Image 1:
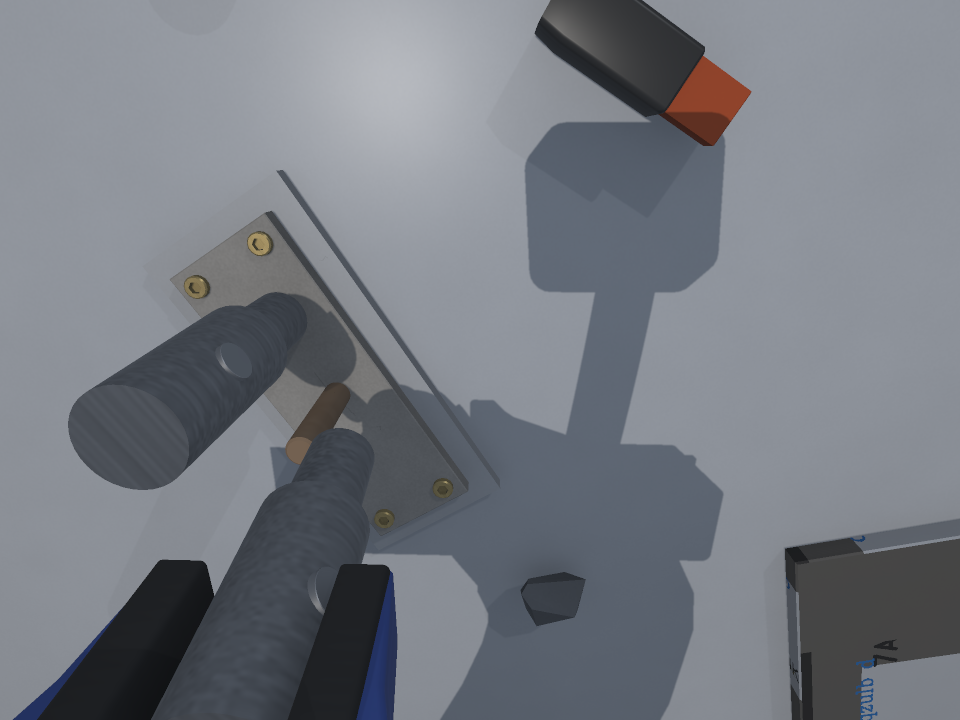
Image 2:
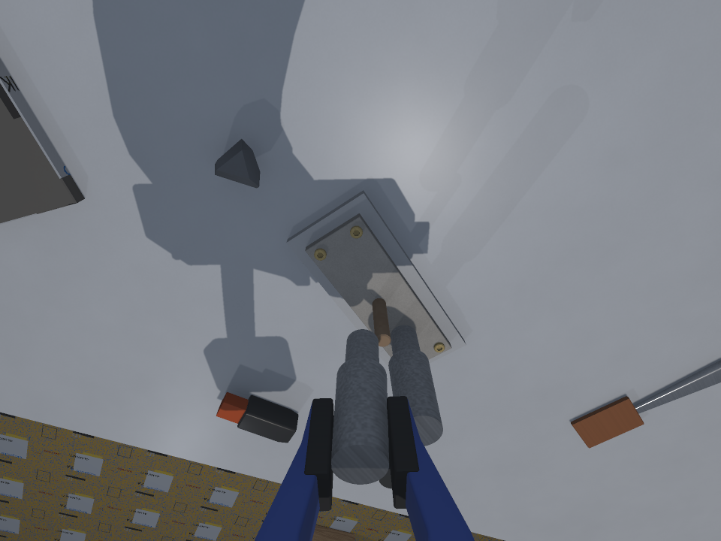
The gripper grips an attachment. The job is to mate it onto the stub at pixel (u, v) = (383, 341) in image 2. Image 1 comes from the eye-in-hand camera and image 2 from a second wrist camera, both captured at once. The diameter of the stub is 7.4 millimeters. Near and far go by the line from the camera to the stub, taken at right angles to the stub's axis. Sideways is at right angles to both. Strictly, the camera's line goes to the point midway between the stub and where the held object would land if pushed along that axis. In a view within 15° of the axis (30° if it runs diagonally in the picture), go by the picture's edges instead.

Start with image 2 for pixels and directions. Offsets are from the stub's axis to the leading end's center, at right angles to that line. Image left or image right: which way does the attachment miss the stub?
Image left
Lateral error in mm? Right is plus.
-9.6 mm
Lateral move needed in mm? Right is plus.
9.6 mm
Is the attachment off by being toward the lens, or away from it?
Toward the lens, 0.9 mm.
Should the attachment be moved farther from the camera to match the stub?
Yes
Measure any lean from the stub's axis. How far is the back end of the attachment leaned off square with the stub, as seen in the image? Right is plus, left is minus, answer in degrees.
-2.0°
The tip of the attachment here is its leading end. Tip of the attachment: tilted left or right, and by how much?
Right by 2.0°
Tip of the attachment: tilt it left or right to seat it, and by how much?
Left by 2.0°
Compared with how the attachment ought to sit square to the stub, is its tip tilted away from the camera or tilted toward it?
Away from the camera
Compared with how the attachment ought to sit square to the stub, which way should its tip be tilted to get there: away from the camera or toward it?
Toward it
